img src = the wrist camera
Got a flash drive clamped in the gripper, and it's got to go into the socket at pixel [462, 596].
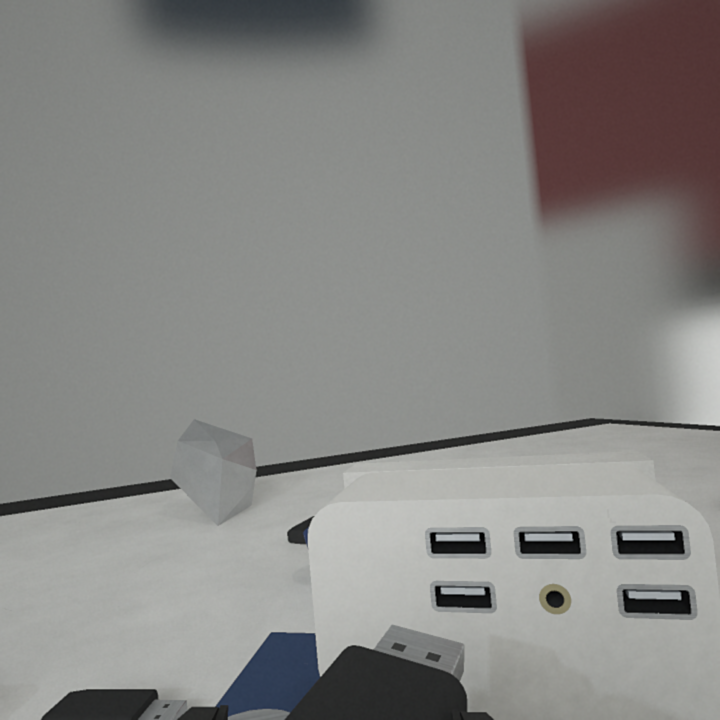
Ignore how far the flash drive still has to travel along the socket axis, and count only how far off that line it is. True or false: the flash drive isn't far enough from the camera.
True

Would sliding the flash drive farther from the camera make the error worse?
No

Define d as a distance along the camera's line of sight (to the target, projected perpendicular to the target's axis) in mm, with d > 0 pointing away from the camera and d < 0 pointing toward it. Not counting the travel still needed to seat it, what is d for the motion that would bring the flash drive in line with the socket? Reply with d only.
7.1

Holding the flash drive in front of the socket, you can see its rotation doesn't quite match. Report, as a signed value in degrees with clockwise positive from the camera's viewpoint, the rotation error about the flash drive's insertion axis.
+7 degrees

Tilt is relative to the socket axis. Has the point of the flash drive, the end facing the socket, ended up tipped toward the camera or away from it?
Toward the camera

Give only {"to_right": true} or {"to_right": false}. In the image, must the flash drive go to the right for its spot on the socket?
{"to_right": true}

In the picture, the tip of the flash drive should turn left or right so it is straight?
left

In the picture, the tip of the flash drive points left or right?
right
